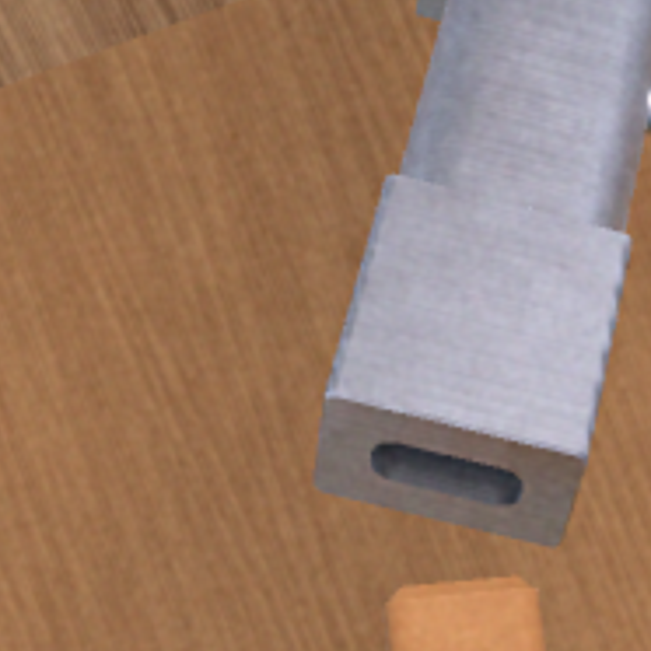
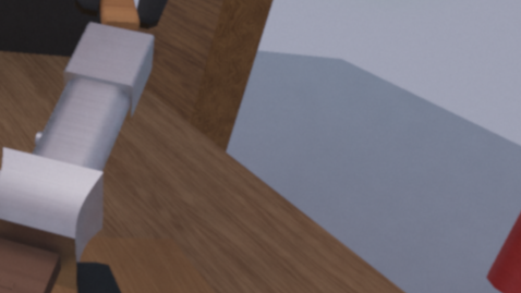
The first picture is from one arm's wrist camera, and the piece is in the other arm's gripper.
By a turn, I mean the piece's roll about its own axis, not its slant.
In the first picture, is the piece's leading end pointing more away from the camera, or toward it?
Toward
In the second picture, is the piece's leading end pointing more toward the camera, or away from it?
Away
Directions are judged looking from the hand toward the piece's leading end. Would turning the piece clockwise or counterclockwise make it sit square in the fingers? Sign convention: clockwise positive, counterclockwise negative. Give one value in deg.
3
